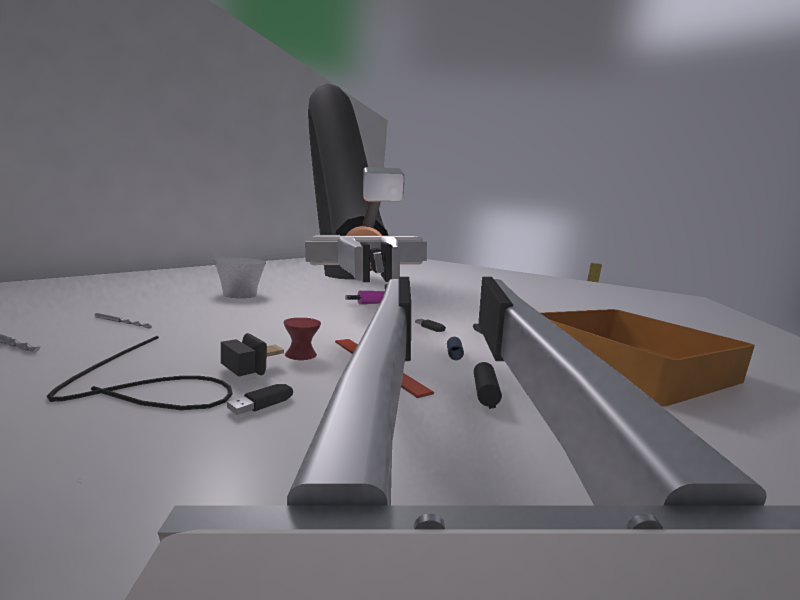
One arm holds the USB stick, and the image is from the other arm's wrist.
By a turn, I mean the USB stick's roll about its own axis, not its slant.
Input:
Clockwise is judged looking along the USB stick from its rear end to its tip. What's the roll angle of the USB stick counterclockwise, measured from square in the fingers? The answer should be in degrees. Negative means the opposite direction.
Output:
-10
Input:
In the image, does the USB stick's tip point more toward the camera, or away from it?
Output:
Toward
